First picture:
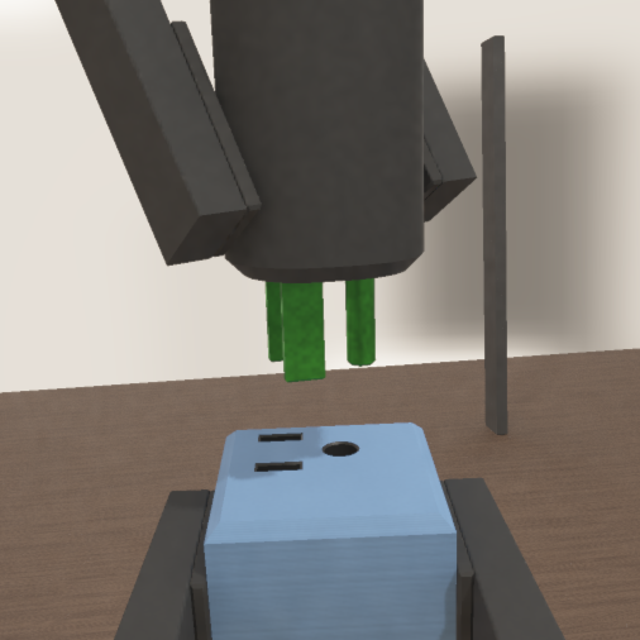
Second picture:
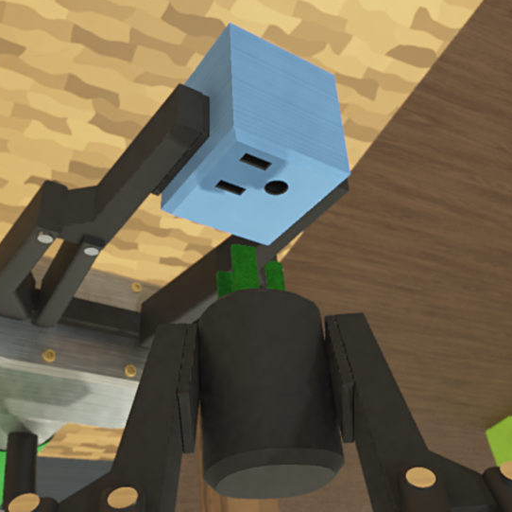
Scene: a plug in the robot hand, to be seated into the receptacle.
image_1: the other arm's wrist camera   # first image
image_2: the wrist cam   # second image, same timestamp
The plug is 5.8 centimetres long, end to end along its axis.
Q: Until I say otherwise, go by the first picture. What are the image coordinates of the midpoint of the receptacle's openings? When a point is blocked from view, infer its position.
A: [308, 450]
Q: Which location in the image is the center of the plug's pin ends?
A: [326, 366]
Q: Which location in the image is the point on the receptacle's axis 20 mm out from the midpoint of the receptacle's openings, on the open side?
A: [303, 344]
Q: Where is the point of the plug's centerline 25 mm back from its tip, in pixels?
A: [322, 211]
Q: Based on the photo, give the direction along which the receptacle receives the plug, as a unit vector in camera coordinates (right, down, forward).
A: [0.04, 0.95, 0.31]
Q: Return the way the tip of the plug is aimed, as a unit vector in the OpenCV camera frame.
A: [0.03, 0.97, 0.25]
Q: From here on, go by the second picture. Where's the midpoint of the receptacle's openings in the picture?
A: [258, 181]
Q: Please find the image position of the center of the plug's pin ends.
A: [253, 262]
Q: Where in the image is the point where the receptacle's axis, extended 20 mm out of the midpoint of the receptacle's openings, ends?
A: [262, 242]
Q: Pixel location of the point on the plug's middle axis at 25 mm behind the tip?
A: [261, 345]
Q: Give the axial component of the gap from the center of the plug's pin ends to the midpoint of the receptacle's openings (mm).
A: 19.2
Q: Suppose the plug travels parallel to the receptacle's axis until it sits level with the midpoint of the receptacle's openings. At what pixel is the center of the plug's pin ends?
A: [250, 205]
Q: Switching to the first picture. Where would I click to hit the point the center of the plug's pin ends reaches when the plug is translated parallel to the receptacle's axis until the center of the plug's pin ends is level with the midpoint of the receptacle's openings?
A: [330, 474]
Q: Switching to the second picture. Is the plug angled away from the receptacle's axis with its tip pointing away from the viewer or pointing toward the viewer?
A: Away
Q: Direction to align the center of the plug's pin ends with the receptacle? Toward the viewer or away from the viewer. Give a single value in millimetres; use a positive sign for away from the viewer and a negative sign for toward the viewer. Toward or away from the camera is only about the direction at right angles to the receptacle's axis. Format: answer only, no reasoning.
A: -10.7
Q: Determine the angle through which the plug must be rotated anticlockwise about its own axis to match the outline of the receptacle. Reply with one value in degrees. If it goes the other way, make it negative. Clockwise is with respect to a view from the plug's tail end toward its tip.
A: -13
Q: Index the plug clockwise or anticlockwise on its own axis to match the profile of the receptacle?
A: Clockwise
